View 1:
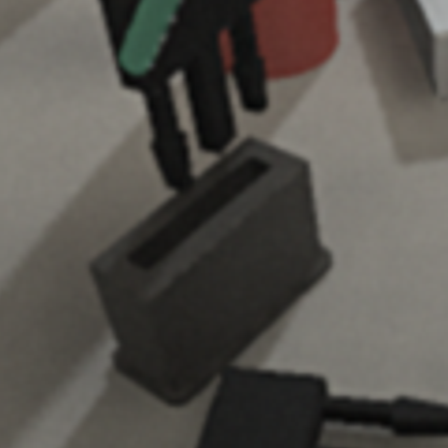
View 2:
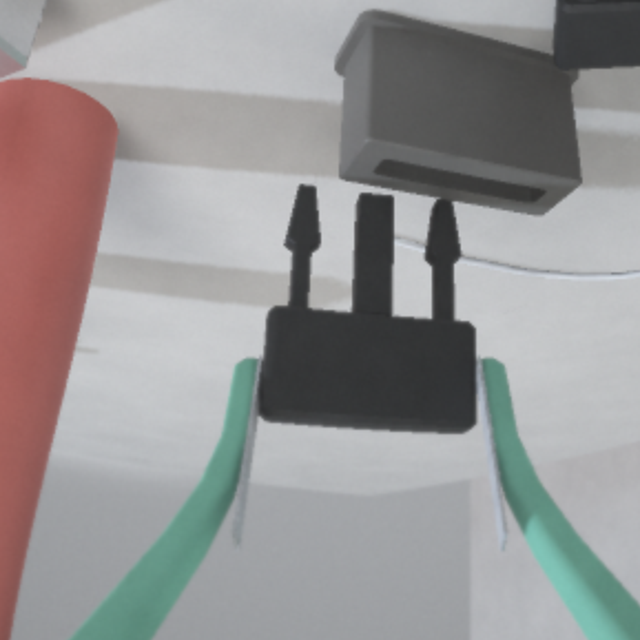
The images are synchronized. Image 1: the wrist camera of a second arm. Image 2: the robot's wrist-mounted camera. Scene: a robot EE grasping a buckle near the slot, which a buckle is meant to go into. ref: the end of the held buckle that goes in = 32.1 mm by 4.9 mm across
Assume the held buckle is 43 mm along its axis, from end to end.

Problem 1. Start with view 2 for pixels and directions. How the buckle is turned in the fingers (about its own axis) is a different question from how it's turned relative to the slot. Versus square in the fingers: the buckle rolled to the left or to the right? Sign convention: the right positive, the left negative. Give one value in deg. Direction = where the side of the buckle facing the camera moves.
11

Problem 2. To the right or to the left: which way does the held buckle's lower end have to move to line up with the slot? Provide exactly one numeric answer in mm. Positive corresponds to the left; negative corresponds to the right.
-16.2

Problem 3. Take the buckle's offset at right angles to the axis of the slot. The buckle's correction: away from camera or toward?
Toward the camera.

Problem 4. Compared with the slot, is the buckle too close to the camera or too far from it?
Too far

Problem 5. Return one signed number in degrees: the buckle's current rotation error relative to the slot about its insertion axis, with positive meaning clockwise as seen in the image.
-9

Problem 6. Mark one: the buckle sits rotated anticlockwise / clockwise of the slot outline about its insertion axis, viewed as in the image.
anticlockwise

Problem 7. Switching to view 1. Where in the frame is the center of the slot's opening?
[201, 210]

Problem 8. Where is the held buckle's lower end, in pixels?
[219, 145]

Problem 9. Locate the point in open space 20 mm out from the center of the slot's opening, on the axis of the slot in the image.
[180, 121]

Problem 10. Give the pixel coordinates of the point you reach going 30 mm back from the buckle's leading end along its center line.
[191, 9]

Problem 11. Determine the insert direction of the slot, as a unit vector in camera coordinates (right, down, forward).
[0.11, 0.71, 0.69]

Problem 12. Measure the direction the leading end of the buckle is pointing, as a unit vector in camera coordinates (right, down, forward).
[0.11, 0.71, 0.69]

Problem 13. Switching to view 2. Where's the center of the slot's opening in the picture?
[462, 182]

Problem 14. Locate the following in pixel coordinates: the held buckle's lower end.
[374, 198]

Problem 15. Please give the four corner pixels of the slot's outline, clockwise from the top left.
[383, 158], [549, 190], [533, 204], [371, 173]

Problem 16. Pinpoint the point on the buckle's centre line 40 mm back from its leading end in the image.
[369, 411]

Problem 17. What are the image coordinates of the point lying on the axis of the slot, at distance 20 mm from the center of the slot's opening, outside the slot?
[465, 284]

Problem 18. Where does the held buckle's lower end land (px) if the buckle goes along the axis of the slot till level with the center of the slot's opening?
[375, 188]

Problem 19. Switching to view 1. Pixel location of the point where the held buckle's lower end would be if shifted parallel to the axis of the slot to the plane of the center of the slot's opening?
[220, 153]

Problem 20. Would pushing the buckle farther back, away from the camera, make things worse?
Yes

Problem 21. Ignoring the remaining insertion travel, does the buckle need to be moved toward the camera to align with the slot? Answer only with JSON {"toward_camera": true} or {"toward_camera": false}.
{"toward_camera": true}
